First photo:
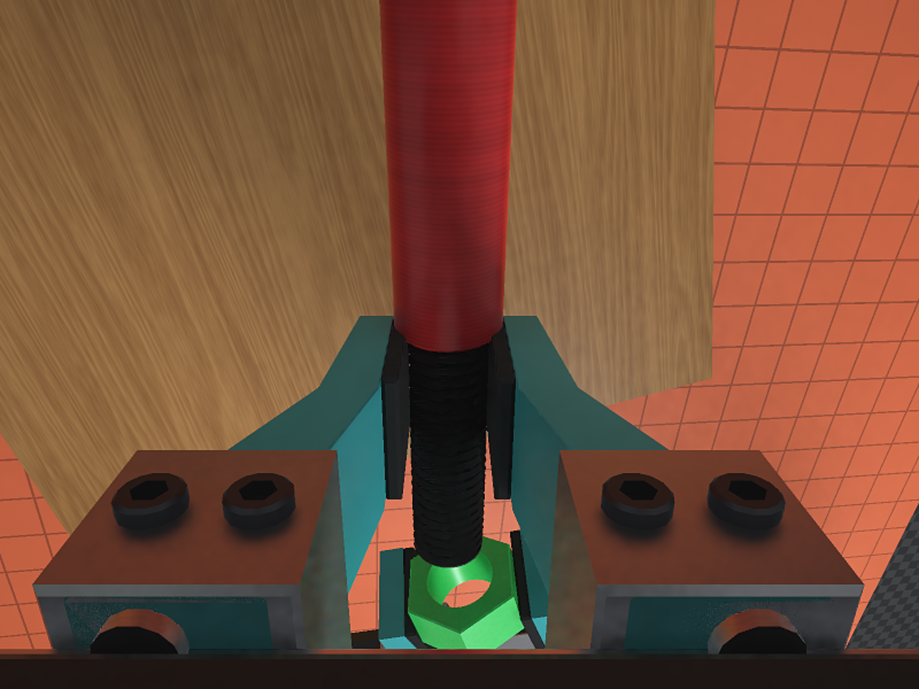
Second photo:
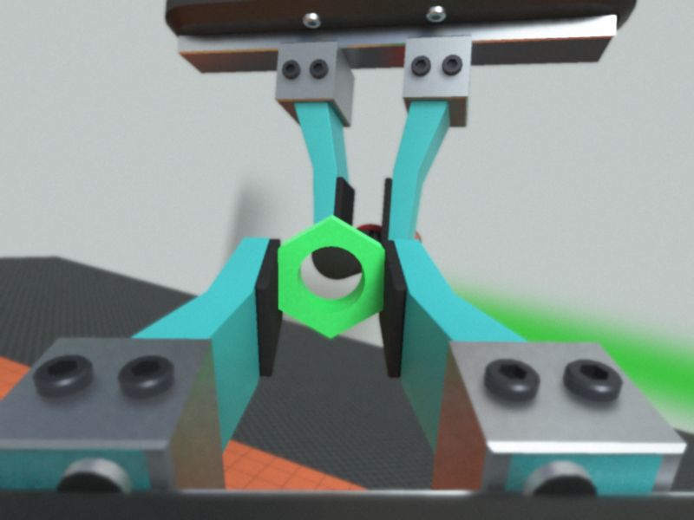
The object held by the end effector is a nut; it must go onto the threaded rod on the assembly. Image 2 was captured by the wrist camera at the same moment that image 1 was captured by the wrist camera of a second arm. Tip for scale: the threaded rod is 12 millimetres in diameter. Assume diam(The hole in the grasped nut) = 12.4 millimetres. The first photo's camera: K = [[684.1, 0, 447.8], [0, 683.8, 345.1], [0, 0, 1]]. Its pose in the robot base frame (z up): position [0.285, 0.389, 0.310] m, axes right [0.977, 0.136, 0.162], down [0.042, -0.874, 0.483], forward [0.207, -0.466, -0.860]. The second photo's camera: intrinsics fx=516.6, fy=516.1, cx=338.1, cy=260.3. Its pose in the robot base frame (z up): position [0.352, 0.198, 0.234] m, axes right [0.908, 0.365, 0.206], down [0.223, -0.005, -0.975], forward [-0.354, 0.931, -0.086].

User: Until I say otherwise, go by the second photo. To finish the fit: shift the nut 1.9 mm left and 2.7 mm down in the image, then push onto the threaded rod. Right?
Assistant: No. That move goes the wrong way. Swing the nut's back end 14° left and 6° up in the image, pivoting on its leading end. Shift the nut 1.9 mm left and 2.7 mm up in the image. Then guide it straight on.
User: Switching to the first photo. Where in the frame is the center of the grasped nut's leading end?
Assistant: [459, 576]
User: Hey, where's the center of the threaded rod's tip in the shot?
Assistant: [448, 542]
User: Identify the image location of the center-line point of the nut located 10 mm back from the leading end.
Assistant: [472, 607]
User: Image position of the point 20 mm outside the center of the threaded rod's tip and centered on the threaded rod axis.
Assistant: [448, 620]
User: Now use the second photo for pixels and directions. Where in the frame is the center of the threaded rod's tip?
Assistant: [335, 254]
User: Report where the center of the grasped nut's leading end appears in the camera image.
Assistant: [331, 269]
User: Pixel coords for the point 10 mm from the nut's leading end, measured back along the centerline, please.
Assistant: [331, 279]
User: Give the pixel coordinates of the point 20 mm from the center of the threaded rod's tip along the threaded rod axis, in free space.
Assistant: [309, 258]
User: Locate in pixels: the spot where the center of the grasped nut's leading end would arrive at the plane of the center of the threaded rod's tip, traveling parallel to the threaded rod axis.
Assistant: [343, 266]
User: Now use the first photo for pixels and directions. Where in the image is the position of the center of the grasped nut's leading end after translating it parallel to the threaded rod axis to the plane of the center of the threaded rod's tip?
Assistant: [459, 531]
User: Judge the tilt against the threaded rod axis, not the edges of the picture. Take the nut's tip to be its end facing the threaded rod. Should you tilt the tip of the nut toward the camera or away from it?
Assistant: away
